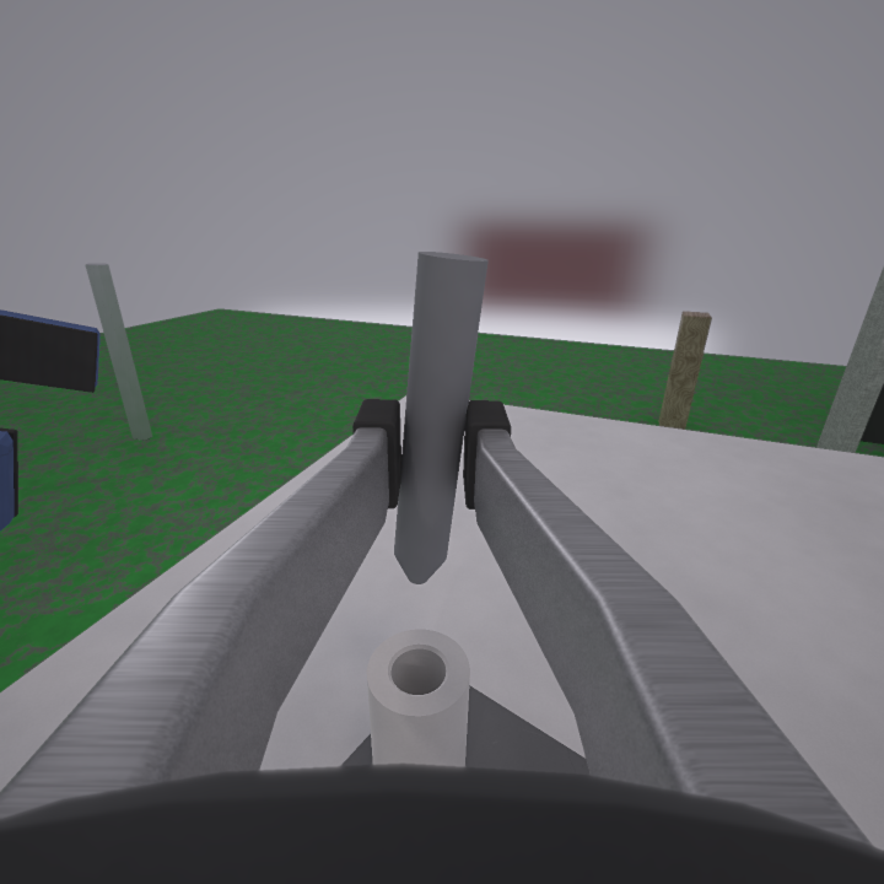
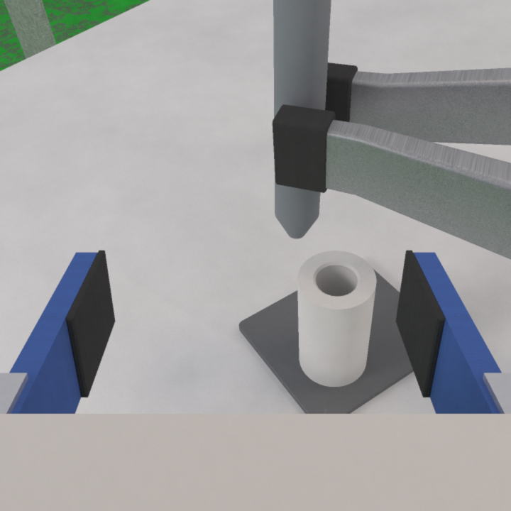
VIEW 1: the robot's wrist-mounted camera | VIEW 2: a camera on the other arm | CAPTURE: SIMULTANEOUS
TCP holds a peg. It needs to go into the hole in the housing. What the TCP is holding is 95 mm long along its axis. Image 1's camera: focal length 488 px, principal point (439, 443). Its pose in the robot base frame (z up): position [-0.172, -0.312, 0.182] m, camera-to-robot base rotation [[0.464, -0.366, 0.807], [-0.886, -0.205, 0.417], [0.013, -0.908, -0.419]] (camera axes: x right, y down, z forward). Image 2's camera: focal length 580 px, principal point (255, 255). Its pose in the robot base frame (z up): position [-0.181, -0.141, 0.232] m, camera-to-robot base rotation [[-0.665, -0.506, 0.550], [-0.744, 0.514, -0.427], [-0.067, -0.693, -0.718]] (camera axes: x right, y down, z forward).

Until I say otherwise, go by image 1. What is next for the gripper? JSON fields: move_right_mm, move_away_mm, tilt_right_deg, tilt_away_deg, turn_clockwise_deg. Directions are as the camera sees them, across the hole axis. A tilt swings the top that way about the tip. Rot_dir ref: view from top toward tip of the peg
{"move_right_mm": 0.0, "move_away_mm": -16.1, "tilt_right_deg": -5, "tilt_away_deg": 1, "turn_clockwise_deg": 0}
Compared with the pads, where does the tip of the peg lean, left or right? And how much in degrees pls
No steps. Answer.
5.4° left
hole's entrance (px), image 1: (418, 668)
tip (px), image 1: (417, 577)
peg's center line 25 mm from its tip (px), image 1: (425, 510)
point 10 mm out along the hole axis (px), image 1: (418, 644)
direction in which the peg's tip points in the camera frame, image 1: [-0.11, 0.90, 0.42]
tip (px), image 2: (296, 233)
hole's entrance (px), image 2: (336, 278)
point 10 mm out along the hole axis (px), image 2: (337, 261)
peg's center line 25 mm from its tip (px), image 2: (297, 177)
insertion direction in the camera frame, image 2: [0.07, 0.69, 0.72]
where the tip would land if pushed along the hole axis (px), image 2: (297, 271)
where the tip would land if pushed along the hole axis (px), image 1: (418, 627)
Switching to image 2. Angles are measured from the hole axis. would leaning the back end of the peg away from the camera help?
no
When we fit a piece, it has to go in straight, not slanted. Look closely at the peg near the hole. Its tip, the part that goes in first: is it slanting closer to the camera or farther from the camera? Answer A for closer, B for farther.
A
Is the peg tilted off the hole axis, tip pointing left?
yes
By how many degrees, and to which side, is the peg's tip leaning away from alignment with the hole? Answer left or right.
1.8 degrees, left
